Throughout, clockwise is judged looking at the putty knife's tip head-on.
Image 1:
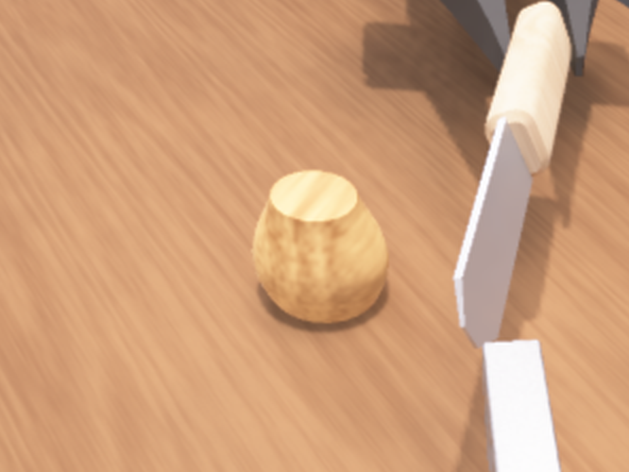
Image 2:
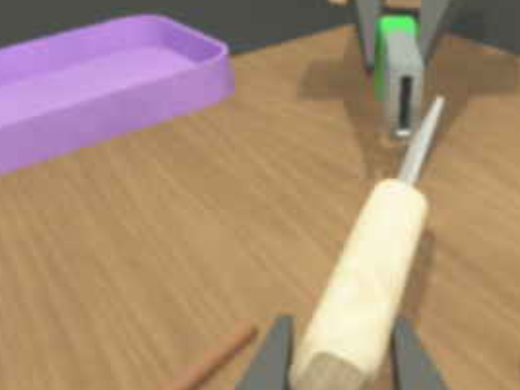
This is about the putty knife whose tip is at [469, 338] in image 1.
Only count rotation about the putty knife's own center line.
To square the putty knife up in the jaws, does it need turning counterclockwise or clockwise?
Clockwise
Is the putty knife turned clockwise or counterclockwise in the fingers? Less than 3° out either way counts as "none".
Counterclockwise
